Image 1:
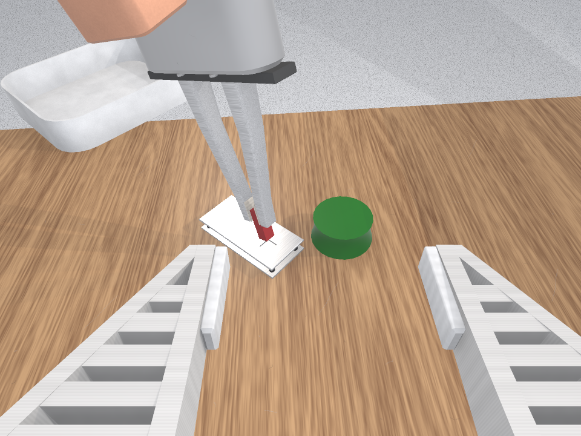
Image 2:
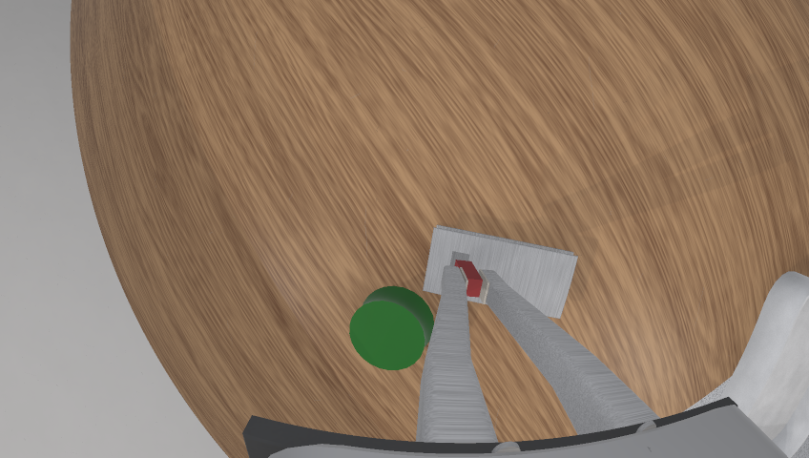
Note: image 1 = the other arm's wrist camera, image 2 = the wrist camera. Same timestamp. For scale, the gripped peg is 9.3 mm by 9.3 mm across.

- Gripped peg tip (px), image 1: [266, 236]
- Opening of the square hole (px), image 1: [268, 245]
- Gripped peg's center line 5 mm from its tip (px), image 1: [265, 232]
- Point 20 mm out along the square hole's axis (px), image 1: [266, 229]
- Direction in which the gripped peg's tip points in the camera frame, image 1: [0.22, 0.80, 0.56]
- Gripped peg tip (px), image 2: [462, 268]
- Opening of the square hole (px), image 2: [459, 261]
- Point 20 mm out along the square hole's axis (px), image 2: [456, 270]
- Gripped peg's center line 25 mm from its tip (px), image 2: [470, 285]
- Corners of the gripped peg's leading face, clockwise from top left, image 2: [455, 259], [471, 261], [468, 276], [453, 274]
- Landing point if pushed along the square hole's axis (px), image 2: [463, 264]
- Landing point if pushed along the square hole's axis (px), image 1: [267, 242]

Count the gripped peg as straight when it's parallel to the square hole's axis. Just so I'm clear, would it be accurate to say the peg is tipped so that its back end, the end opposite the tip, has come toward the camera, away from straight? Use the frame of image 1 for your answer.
No

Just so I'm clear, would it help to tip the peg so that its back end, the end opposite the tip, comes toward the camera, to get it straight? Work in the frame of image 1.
Yes

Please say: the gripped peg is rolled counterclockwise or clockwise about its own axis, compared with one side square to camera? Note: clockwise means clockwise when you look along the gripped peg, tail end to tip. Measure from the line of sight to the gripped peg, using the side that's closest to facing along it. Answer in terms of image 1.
Counterclockwise

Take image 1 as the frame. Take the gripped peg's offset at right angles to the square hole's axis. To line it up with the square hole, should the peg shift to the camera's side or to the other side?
the camera's side

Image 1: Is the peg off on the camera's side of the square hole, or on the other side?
the other side

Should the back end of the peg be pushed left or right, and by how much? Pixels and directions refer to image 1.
Right, 9°

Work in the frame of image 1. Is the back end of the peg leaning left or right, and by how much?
Left, 9°
